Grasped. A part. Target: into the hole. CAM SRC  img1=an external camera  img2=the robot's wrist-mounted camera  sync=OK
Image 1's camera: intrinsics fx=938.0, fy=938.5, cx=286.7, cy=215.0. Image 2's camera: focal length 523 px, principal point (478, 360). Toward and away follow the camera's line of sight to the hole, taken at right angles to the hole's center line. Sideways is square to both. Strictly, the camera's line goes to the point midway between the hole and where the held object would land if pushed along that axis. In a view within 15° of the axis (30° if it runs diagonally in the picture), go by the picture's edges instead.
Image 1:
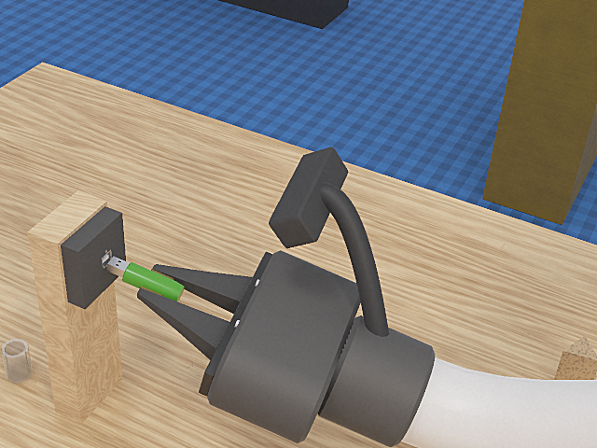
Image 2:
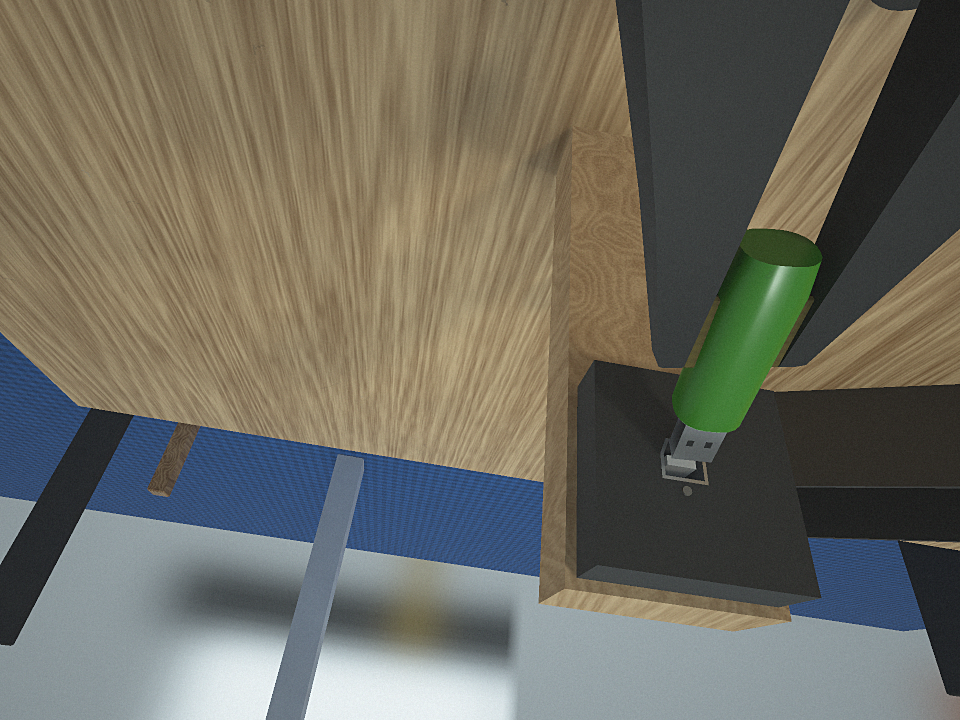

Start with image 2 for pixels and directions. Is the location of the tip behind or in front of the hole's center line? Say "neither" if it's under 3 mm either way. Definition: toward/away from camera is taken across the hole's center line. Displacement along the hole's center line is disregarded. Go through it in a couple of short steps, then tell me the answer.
Image 2: tip at (688, 447), hole at (683, 460)
Image 1: tip at (109, 263), hole at (106, 259)
Let g be the gap along the axis, d the offset away from image 2's camera, and s the offset downward in image 2
s ≈ -1.5 mm
In image 2 it looks 2.7 mm out along the axis: 0.59 g + 0.81 d + 0.01 s = 2.7
In image 1 it looks 2.5 mm out along the axis: 0.87 g - 0.01 d - 0.49 s = 2.5
Solving: g = 2.1 mm, d = 1.9 mm
Final answer: neither

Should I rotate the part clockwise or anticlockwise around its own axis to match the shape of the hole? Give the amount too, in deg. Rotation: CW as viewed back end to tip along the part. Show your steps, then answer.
Across its tip, its midline runs from (669, 445) to (707, 449)
Matched to the hole, that would run from (669, 445) to (707, 448)
So it's rolled about 2° clockwise
Final answer: Anticlockwise, 2°

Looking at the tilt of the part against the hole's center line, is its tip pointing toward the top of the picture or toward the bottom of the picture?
Down
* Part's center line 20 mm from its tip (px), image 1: (138, 276)
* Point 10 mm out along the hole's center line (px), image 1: (120, 264)
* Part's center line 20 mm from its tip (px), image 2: (718, 381)
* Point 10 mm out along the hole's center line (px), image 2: (707, 442)
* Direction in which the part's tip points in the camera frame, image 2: [0.00, 0.73, 0.69]
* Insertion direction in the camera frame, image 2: [-0.15, 0.53, 0.84]
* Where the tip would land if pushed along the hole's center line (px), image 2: (683, 450)
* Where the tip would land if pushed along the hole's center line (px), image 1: (106, 262)

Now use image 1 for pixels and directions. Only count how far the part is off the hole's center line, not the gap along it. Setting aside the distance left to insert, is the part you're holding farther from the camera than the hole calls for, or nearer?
Farther

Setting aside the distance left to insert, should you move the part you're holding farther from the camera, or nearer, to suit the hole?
Nearer
